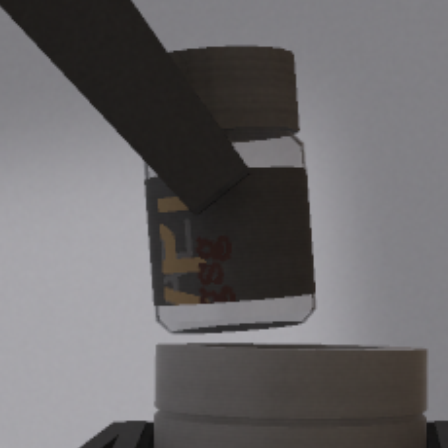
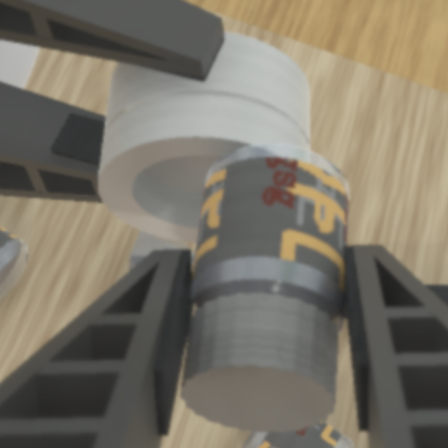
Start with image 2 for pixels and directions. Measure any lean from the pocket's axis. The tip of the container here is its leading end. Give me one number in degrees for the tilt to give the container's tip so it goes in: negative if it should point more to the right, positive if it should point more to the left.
+4°

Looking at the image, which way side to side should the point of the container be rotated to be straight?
Left

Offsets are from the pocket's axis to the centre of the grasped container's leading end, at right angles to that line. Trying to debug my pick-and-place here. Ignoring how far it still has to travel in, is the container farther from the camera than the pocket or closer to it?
Closer

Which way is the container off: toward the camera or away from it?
Toward the camera, 10 mm.

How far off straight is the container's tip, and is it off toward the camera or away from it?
5°, away from the camera

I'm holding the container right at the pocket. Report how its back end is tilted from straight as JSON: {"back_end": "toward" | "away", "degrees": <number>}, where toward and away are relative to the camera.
{"back_end": "toward", "degrees": 5}

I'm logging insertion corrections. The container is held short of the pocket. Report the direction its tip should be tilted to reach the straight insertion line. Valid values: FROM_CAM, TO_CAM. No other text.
TO_CAM

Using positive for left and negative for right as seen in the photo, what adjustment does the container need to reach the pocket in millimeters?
+13 mm
